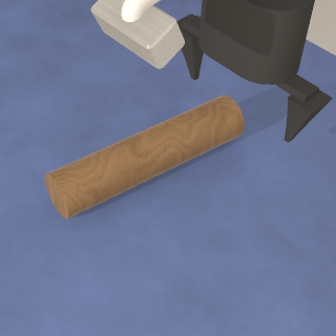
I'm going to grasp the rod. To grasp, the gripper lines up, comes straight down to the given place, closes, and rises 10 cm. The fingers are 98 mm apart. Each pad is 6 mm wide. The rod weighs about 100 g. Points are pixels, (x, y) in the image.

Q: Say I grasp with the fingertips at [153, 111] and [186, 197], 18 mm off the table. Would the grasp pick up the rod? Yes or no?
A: Yes
